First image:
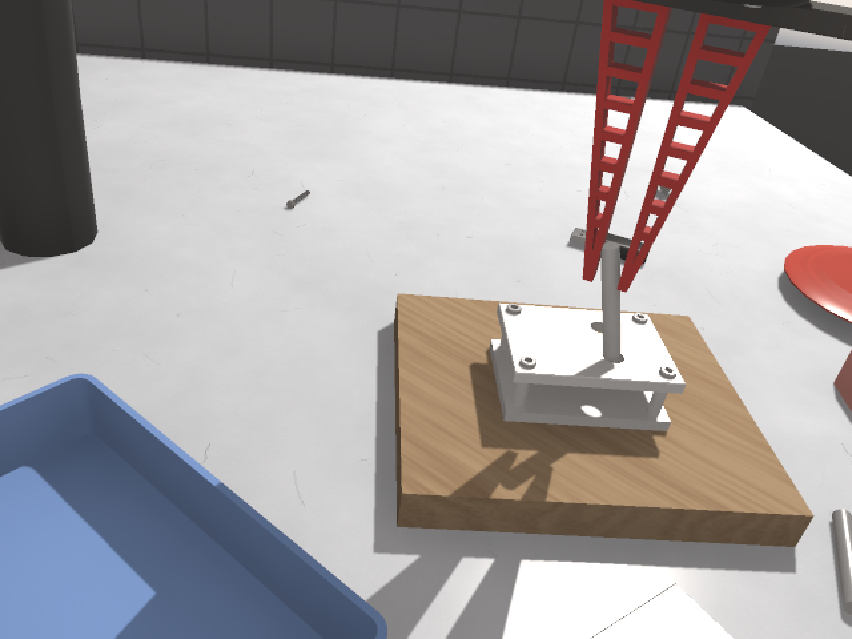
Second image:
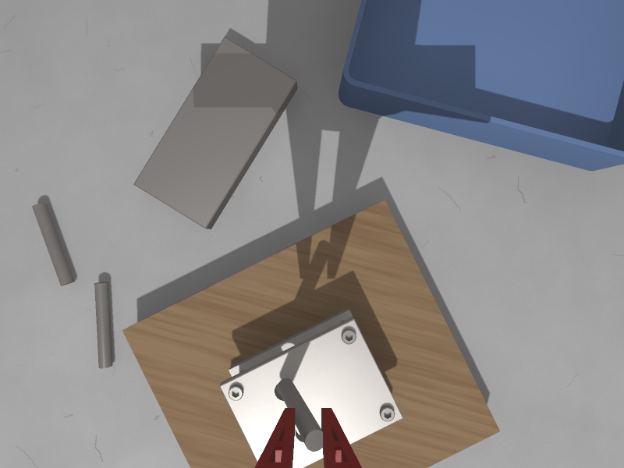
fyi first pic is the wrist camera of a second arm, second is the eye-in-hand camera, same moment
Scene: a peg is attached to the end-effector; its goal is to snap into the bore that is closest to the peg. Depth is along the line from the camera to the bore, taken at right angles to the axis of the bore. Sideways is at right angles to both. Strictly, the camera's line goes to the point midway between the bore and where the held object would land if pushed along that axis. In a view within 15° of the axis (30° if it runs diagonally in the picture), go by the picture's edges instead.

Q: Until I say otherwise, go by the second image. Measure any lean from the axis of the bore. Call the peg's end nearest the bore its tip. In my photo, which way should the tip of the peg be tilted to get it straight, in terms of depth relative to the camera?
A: Toward the camera

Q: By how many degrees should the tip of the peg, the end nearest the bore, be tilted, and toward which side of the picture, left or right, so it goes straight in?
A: 15° to the right

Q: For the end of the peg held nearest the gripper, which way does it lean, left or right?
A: right

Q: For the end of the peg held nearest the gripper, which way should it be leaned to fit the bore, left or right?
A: left

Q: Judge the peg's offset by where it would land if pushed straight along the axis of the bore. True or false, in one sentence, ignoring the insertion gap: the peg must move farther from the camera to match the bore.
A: True, it must move farther from the camera.

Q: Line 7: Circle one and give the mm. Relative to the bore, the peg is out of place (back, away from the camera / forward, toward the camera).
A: Forward, toward the camera, 3.7 mm

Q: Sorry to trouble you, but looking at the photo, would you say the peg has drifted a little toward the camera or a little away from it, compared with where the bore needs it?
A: toward
